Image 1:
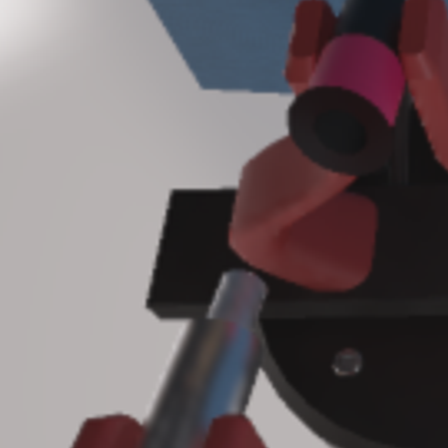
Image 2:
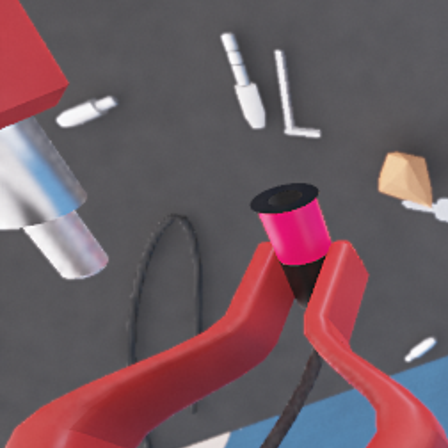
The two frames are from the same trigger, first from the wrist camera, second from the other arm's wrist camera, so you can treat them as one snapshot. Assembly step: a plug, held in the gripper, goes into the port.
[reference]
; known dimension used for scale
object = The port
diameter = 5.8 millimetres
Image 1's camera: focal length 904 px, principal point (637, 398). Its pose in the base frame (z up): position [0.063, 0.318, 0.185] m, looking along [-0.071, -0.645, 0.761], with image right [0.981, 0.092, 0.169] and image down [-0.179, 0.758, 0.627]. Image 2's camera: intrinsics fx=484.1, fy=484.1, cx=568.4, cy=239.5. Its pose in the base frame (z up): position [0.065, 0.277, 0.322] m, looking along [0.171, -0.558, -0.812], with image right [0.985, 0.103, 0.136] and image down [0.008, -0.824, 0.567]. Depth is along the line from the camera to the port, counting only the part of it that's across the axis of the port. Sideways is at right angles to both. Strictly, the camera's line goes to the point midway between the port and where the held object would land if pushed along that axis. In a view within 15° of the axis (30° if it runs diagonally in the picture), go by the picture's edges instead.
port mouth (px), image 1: (340, 132)
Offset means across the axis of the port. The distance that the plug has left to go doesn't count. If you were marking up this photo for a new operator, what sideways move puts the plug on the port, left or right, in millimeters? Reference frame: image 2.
Right, 29 mm
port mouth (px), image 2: (285, 197)
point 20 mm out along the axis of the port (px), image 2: (244, 91)
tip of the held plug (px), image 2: (88, 270)
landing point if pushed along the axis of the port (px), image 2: (89, 271)
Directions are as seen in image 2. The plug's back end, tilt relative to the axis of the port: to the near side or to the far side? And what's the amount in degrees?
2° to the near side
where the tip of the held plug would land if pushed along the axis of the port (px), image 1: (246, 279)
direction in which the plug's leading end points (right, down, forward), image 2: [-0.01, 0.80, 0.60]
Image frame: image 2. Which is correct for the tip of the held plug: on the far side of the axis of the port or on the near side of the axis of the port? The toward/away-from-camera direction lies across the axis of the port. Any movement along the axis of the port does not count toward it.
near side
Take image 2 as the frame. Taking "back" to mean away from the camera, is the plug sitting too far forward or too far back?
too far forward
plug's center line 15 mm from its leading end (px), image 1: (213, 370)
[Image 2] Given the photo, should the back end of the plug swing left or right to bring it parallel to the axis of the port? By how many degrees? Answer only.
1° right
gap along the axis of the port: 0 mm
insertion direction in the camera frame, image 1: [0.01, -0.77, 0.63]
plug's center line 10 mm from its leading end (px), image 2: (46, 214)
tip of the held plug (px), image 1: (246, 281)
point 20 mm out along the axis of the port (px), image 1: (295, 253)
